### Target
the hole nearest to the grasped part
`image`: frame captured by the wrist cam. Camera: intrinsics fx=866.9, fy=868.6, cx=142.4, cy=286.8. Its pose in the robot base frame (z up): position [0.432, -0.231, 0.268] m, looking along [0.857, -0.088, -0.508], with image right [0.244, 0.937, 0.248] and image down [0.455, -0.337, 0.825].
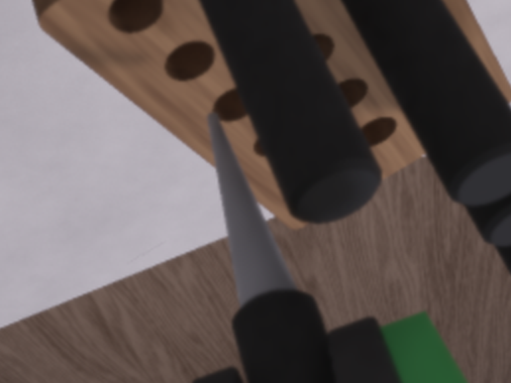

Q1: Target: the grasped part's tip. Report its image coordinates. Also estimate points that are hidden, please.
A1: [211, 116]
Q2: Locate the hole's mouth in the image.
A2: [190, 61]
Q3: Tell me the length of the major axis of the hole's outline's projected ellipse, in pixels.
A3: 53 px
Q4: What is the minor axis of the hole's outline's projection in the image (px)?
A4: 37 px
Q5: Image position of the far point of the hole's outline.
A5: [196, 78]
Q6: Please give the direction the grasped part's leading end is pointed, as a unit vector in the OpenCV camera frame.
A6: [-0.17, -0.80, 0.58]
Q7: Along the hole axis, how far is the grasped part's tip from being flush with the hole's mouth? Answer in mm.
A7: 14.2 mm
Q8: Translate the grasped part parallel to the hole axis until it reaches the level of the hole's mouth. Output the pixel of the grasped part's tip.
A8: [190, 61]
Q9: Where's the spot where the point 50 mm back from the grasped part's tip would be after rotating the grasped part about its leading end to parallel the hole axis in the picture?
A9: [308, 359]
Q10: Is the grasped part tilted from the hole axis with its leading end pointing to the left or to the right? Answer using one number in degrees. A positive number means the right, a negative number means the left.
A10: 3
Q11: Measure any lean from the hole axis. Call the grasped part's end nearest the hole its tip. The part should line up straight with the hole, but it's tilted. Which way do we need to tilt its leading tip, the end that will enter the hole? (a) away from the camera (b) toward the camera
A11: b
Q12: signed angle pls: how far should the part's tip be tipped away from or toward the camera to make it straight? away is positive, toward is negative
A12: -5°
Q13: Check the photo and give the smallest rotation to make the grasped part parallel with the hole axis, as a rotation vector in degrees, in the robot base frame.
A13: [-3, 5, 0]
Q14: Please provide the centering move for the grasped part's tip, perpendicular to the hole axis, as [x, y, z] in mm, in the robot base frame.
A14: [0.0, 0.0, 0.0]
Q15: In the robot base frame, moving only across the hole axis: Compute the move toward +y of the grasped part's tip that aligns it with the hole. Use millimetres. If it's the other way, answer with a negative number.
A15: 0.0
